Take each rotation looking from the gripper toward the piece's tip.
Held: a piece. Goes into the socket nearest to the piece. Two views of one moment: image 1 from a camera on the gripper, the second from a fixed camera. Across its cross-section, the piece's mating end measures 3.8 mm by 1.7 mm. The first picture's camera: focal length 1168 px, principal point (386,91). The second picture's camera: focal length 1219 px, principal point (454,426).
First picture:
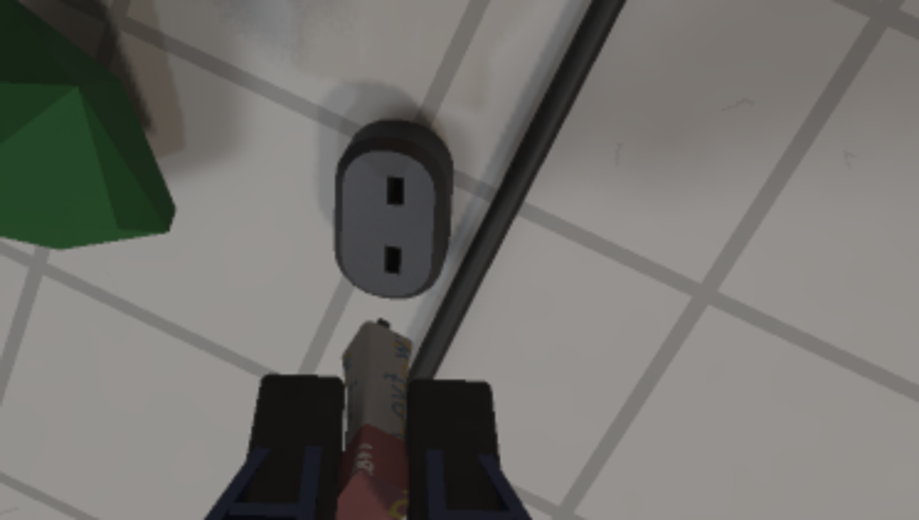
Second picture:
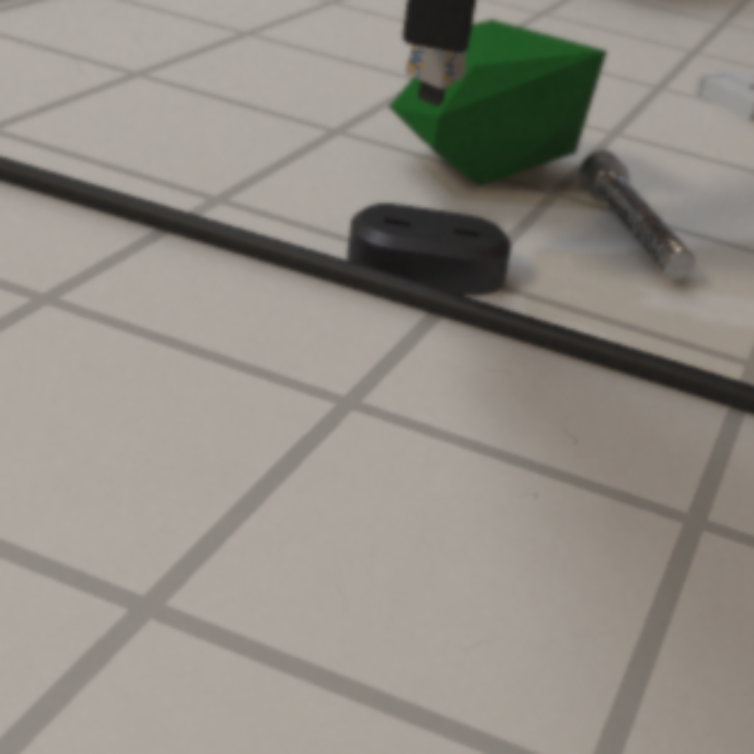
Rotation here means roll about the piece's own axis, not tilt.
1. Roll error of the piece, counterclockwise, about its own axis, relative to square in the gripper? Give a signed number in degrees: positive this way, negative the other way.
-27.4
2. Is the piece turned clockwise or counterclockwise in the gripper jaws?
clockwise
